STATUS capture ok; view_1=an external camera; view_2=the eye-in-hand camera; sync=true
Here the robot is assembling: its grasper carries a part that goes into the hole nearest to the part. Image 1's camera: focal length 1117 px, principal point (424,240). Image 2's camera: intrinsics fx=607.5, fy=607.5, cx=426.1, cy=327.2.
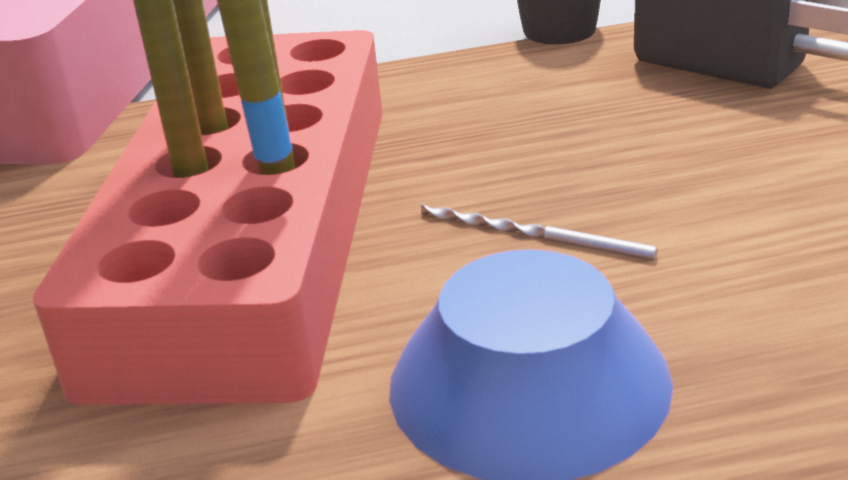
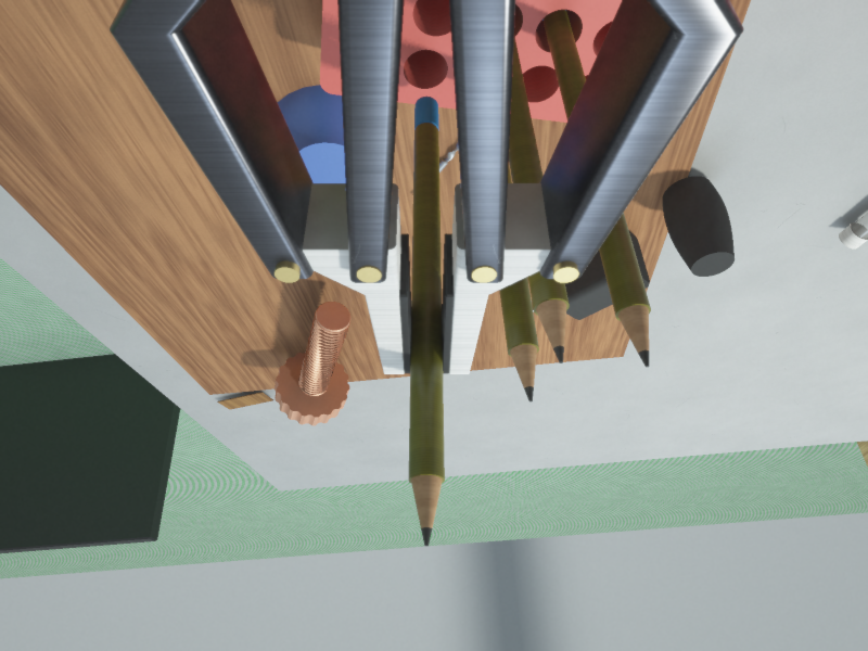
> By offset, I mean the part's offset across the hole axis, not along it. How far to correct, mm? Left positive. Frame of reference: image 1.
5 mm

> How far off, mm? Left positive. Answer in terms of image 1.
-5 mm

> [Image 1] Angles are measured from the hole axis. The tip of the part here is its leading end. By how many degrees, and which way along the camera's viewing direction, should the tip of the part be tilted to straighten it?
2° toward the camera

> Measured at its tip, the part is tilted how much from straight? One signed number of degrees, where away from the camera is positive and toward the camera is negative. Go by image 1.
+2°

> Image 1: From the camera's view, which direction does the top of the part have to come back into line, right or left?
Right

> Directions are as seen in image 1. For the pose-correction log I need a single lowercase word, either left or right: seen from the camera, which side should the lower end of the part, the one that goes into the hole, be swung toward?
left

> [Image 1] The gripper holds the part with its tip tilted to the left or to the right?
The tip is tilted to the right.
